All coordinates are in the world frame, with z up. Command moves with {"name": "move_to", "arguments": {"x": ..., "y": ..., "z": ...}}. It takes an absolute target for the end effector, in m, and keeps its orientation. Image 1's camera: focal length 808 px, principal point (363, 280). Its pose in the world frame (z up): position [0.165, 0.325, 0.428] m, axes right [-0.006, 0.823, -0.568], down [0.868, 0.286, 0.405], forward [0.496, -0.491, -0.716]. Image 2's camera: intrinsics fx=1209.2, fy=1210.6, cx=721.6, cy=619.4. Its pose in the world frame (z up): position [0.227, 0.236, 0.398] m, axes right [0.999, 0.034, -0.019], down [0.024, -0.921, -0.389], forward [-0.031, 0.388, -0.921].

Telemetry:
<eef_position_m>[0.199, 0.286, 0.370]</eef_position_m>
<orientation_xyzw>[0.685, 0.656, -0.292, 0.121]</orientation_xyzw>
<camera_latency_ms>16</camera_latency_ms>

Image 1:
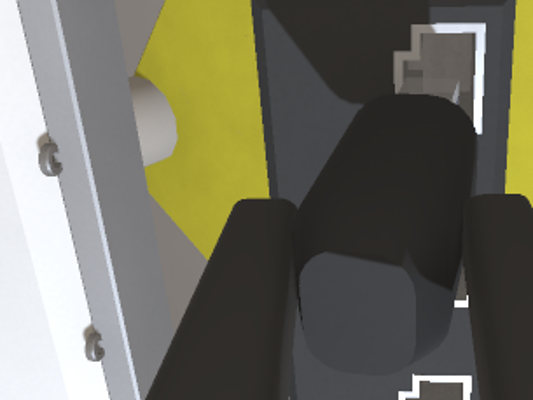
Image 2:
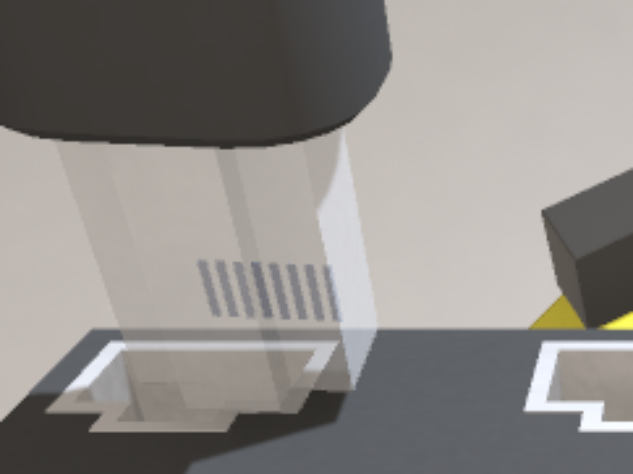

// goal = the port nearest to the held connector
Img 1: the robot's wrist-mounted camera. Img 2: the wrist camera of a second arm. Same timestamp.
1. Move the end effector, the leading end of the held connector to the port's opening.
{"name": "move_to", "arguments": {"x": 0.194, "y": 0.286, "z": 0.367}}
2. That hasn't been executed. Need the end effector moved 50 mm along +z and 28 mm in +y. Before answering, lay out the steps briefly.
Now at [0.199, 0.286, 0.370]
Move by [0.000, 0.028, 0.050]
x: 0.199 + 0.000 = 0.199
y: 0.286 + 0.028 = 0.314
z: 0.370 + 0.050 = 0.420
Answer: {"name": "move_to", "arguments": {"x": 0.199, "y": 0.314, "z": 0.420}}
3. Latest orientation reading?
[0.685, 0.656, -0.292, 0.121]
